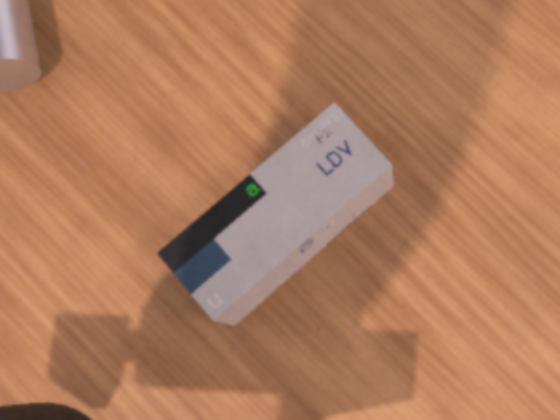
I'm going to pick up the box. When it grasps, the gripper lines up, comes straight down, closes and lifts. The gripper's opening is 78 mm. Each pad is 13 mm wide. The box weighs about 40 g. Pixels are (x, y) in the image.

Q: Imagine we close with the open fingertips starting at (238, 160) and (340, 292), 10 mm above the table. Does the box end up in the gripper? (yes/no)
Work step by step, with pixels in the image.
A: Way in: clear.
The fingers overlap it by 34 mm from their tips.
Width at the pads: 37 mm
Once gripped, the pads press on it head-on.
Weight: about 40 g
Center of mass: (283, 217), 1 mm horizontally from the middle of where it's gripped
The pads can hold that.
Answer: yes
